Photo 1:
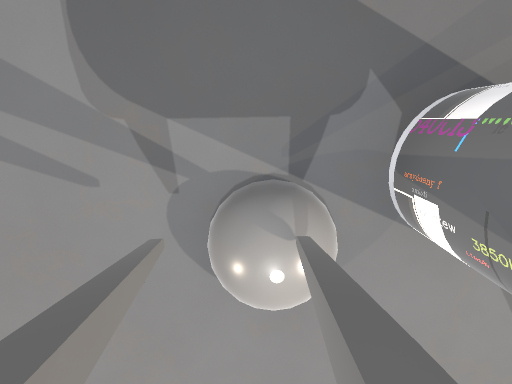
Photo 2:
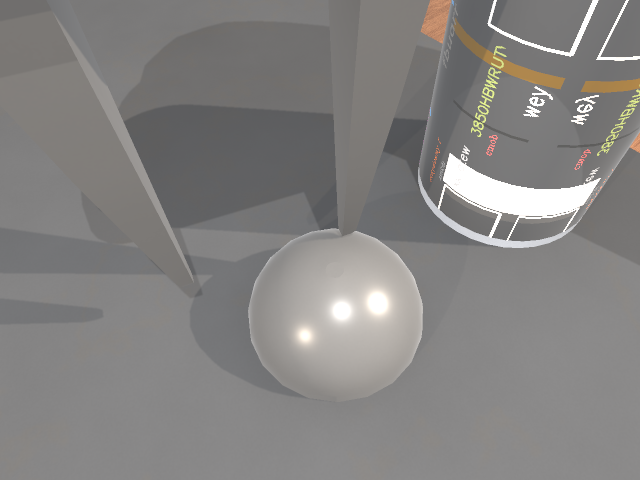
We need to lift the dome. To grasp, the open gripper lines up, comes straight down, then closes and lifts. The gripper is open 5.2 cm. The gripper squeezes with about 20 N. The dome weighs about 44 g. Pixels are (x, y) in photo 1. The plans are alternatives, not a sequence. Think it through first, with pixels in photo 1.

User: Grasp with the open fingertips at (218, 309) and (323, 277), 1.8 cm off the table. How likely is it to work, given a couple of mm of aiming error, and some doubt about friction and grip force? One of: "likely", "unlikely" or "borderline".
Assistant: Way in: a finger hits the dome at (324, 279).
Answer: unlikely

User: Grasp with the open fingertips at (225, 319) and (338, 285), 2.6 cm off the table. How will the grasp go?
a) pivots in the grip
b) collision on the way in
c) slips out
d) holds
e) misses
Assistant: Way in: clear.
The fingers overlap it by 0.3 cm from their tips.
They meet a corner or a slope.
That's too steep for friction to hold.
Answer: c
